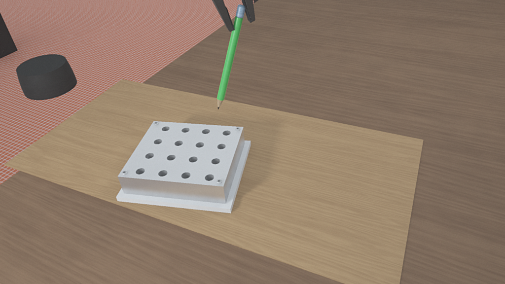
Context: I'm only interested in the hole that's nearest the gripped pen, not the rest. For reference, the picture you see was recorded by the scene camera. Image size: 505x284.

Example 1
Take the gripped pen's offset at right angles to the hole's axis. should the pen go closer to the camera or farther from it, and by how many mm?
farther from the camera, 3 mm
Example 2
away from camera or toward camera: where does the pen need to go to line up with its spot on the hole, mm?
away from camera, 3 mm
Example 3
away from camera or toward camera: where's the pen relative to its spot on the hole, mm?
toward camera, 3 mm
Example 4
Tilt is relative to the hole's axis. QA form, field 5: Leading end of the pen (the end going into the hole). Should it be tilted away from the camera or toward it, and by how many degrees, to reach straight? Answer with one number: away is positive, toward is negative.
4.5°
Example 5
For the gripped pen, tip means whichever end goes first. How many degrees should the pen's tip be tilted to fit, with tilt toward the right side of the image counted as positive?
18.0°
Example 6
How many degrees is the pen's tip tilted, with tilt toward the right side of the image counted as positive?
-18.0°
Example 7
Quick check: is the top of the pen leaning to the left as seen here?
No.
